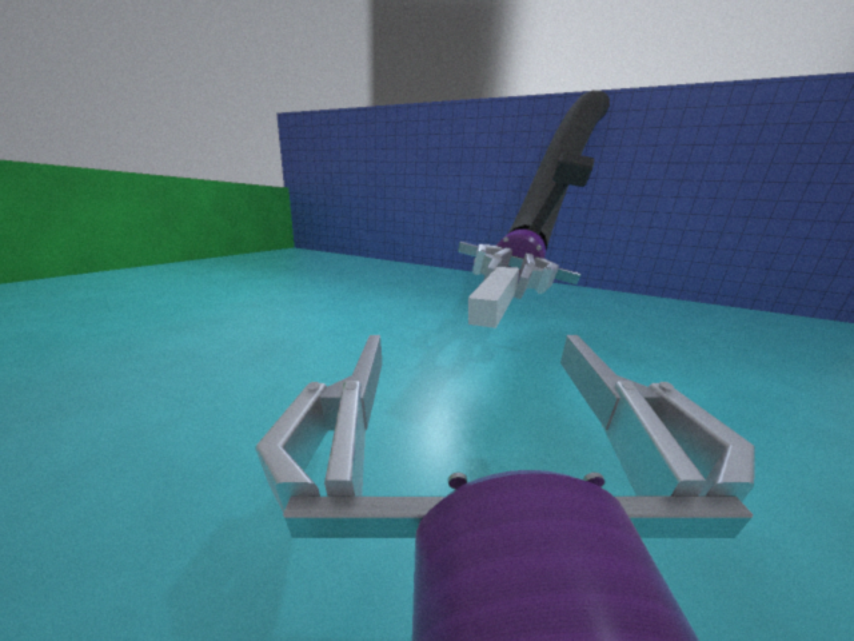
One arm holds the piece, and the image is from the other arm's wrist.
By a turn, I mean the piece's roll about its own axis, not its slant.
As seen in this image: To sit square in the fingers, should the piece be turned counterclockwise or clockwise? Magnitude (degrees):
13.3° clockwise

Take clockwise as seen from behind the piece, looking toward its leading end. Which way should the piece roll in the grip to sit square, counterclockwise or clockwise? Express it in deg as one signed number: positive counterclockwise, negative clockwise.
13.3

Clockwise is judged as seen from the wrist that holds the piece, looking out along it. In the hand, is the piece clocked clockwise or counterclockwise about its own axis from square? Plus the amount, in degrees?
13.3° clockwise

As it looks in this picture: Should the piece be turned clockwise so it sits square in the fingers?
Yes
